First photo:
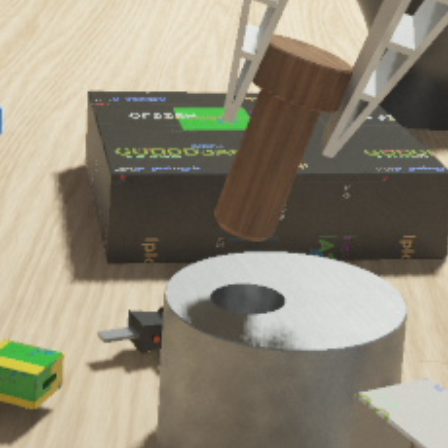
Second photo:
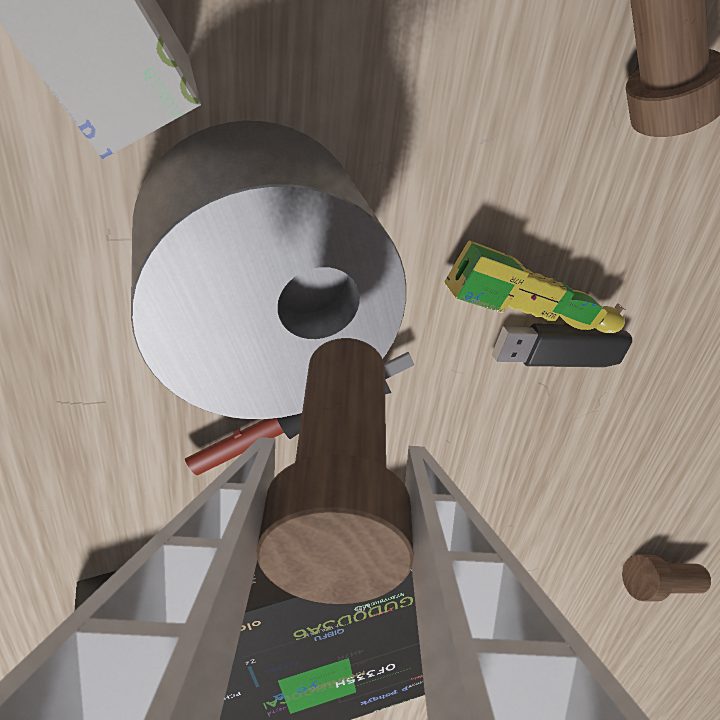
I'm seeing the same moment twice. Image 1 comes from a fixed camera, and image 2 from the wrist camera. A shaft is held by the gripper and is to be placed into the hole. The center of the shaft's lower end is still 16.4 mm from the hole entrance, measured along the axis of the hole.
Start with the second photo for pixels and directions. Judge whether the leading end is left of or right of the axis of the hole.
right

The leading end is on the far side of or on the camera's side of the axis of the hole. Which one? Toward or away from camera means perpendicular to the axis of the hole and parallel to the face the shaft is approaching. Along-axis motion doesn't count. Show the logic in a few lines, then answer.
The second photo: leading end at (347, 364), hole at (319, 304)
The first photo: leading end at (241, 229), hole at (247, 298)
Let g be the gap along the axis, d the offset away from the second photo's camera, and s the offset to the right in the second photo
s ≈ 0.7 mm
In the second photo it looks 13.8 mm out along the axis: 0.57 g + 0.82 d = 13.8
In the first photo it looks 16.9 mm out along the axis: 0.92 g + 0.36 d - 0.16 s = 16.9
Solving: g = 16.4 mm, d = 5.5 mm
Answer: far side

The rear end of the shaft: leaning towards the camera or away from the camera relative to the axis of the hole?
towards

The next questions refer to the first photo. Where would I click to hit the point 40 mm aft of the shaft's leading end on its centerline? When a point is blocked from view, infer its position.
(296, 84)

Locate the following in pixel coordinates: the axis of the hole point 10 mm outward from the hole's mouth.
(250, 260)

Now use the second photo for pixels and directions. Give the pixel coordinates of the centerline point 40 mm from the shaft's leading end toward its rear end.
(337, 515)

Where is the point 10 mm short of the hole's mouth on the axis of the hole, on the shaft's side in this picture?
(329, 329)

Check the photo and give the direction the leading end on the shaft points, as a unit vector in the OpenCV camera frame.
[0.02, -0.60, 0.80]

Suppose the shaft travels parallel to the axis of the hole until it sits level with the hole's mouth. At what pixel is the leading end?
(329, 321)

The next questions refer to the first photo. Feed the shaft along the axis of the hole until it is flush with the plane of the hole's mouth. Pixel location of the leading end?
(237, 290)

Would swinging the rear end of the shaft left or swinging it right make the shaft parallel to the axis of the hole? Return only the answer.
left

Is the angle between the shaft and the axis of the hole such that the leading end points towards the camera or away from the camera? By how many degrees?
towards, 1 degree
